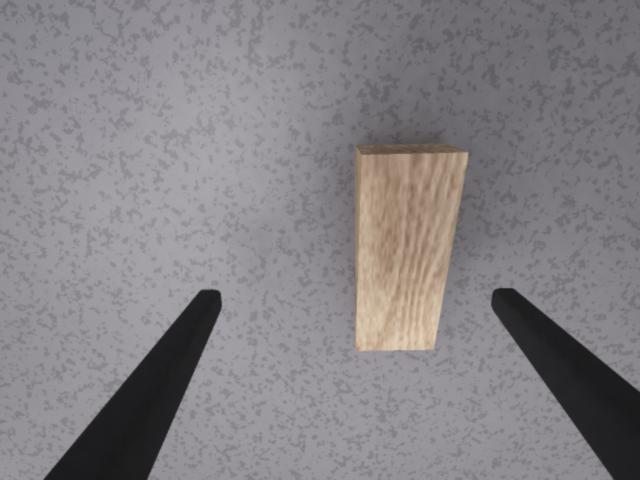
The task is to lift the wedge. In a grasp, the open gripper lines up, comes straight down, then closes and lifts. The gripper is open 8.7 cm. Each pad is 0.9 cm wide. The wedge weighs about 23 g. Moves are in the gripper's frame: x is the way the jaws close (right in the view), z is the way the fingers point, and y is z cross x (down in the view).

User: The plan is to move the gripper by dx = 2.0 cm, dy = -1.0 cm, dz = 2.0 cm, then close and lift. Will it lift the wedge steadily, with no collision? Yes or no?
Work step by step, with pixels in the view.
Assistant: Open fingertips: [288, 247] and [531, 246]
Their height above the table: 1.2 cm
Way in: clear.
The fingers overlap it by 0.5 cm from their tips.
Width at the pads: 3.1 cm
Once gripped, the pads press on it head-on.
Weight: about 23 g
Center of mass: [401, 233], 0.4 cm horizontally from the middle of where it's gripped
The pads can hold that.
Answer: Yes

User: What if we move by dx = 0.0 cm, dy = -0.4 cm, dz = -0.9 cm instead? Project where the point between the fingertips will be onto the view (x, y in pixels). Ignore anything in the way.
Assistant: [358, 300]
